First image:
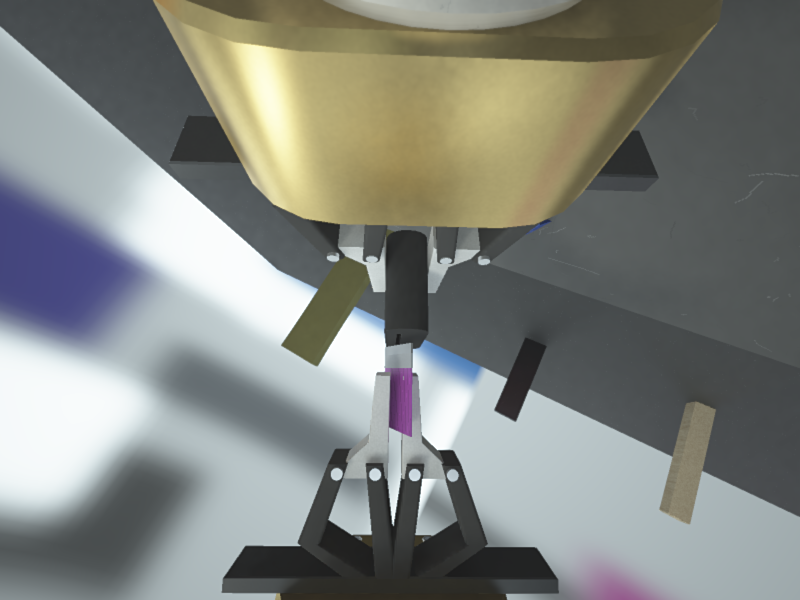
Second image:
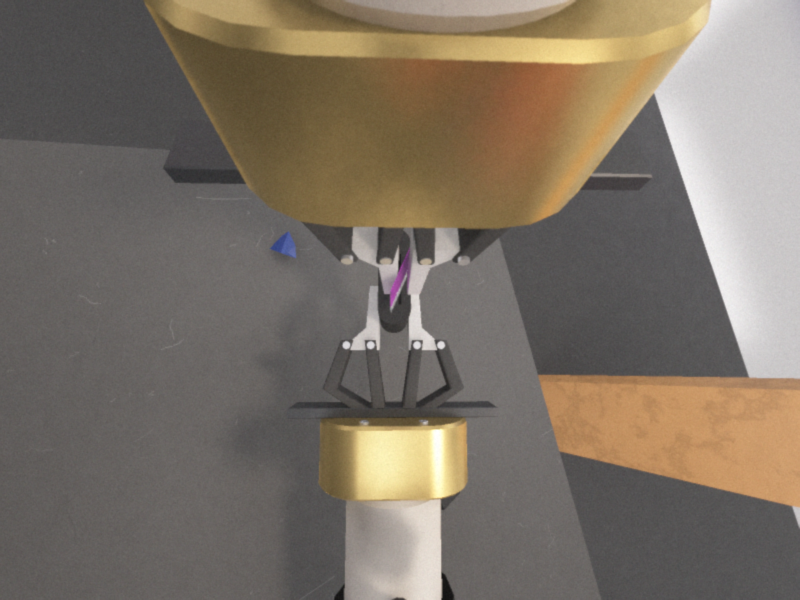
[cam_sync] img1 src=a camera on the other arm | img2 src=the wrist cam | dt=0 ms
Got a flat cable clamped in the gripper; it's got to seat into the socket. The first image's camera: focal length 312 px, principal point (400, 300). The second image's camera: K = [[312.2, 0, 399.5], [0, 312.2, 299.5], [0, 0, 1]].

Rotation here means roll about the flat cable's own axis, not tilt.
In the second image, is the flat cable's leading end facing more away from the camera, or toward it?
Away
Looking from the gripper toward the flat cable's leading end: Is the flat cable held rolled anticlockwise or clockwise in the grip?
Clockwise
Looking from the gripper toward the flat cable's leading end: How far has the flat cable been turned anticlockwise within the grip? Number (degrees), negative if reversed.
-22.8
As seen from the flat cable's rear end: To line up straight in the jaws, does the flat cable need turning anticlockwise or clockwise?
Anticlockwise
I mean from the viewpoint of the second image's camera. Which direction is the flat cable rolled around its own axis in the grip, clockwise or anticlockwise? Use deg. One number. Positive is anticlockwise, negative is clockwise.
-22.8
